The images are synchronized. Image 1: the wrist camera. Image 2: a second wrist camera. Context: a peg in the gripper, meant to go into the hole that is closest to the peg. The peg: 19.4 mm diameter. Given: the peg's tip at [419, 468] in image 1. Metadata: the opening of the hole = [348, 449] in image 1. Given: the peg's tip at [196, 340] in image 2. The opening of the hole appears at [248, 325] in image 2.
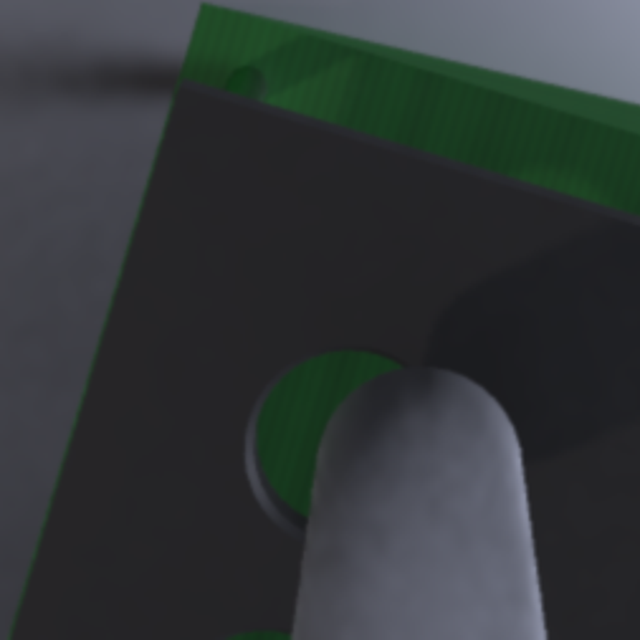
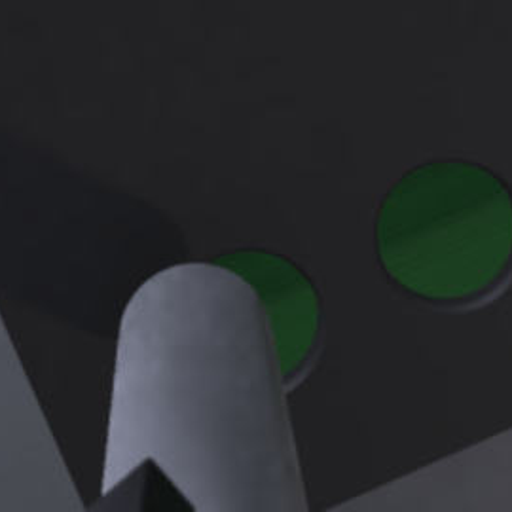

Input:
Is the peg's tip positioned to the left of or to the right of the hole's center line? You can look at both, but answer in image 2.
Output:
Left

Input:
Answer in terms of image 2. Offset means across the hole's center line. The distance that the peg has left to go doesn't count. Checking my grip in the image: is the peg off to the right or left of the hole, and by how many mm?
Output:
Left, 7.1 mm

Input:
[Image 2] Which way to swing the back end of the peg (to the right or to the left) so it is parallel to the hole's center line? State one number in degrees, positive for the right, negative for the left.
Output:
0

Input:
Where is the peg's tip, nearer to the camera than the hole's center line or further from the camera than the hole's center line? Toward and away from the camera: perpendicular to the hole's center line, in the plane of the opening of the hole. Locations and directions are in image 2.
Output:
Nearer

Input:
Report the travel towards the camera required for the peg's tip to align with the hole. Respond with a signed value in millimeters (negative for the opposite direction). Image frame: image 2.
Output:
-3.8
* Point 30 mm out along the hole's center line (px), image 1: [334, 590]
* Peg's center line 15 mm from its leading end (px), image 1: [419, 540]
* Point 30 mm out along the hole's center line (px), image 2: [263, 421]
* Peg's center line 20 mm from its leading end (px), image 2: [199, 407]
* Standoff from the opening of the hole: 13.6 mm
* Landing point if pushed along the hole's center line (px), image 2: [194, 302]
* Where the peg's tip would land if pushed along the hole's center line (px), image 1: [419, 413]
